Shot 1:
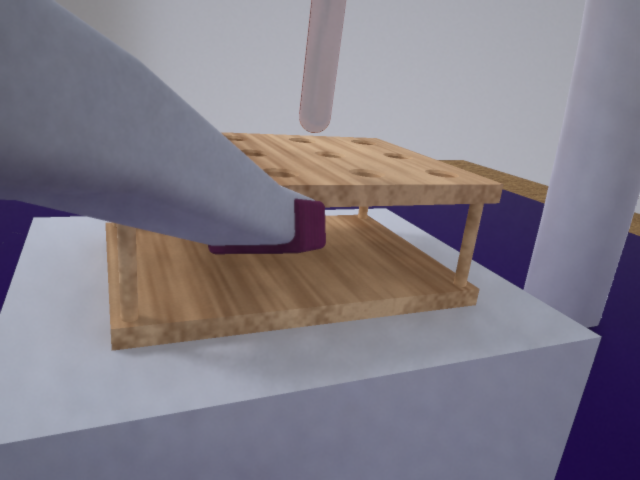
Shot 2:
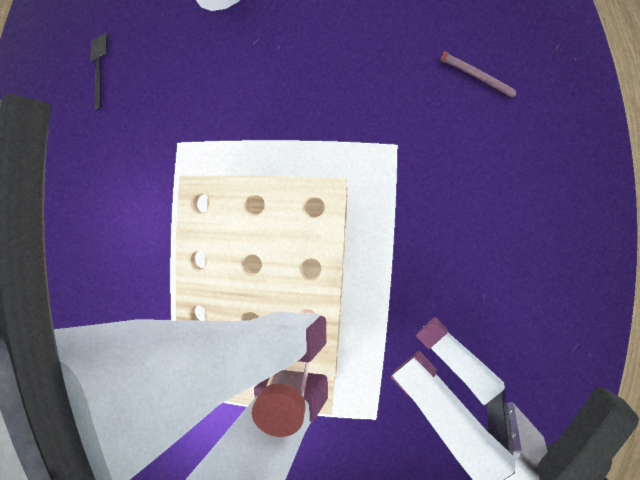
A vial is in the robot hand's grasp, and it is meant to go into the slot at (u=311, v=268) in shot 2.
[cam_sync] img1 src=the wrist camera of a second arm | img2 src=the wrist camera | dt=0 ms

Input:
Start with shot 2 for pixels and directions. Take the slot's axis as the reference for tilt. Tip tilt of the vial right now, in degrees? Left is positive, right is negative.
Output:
+3.2°

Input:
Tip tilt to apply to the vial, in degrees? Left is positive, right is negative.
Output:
-3.2°

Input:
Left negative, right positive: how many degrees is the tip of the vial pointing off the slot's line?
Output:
-3.2°

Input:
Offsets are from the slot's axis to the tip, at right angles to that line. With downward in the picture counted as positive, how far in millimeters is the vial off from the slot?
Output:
+23 mm

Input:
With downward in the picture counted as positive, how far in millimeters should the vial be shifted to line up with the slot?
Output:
-23 mm
